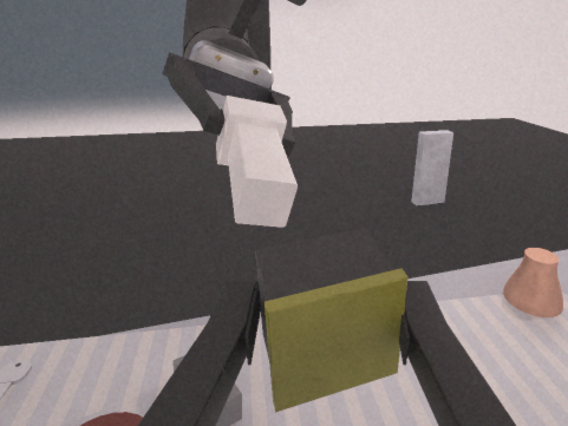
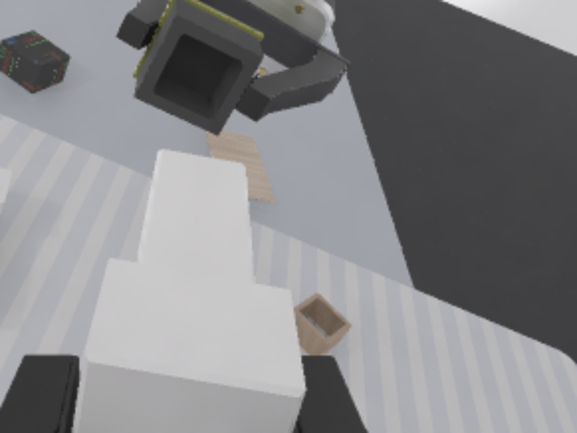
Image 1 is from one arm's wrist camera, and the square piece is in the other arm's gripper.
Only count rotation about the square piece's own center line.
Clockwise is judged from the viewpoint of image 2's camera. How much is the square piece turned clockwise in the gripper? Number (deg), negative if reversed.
10

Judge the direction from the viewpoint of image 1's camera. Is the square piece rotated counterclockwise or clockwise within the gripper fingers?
counterclockwise

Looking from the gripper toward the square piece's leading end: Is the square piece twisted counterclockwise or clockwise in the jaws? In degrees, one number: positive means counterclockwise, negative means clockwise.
-10
